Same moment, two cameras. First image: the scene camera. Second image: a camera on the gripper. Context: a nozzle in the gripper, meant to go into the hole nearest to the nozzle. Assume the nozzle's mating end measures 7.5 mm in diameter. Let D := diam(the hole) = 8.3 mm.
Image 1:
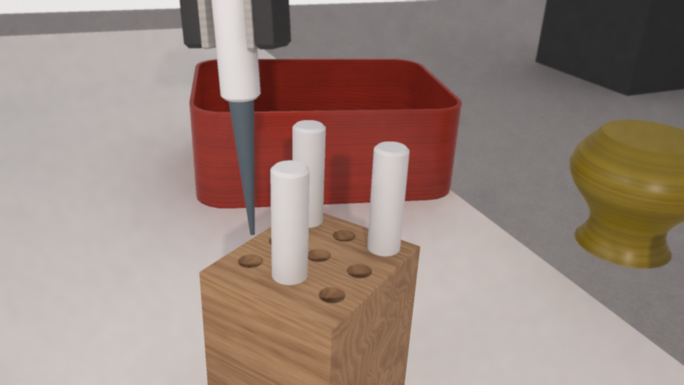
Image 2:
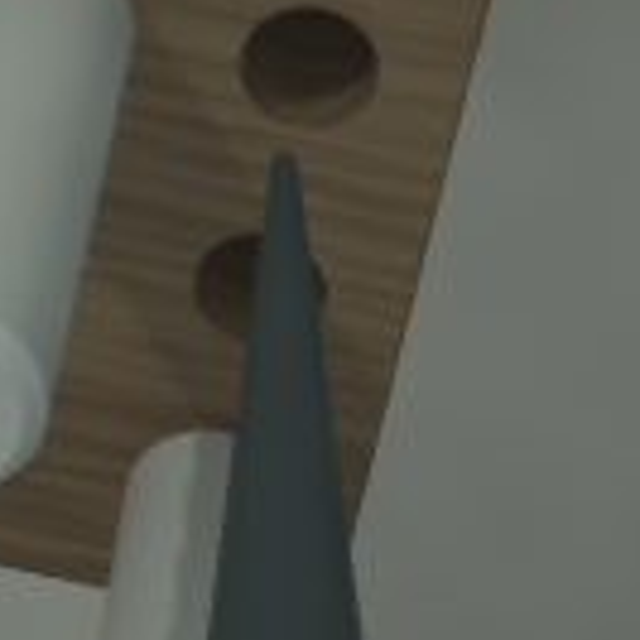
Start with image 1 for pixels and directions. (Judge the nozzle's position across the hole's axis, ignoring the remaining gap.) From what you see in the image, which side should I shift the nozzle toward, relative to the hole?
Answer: The left
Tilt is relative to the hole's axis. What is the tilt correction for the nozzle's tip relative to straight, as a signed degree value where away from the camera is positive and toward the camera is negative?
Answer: +2°
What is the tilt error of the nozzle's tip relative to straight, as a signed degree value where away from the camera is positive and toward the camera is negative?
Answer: -2°
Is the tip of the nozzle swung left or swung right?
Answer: It's swung right.
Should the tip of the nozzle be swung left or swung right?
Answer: It should be swung left.
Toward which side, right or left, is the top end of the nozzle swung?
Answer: left
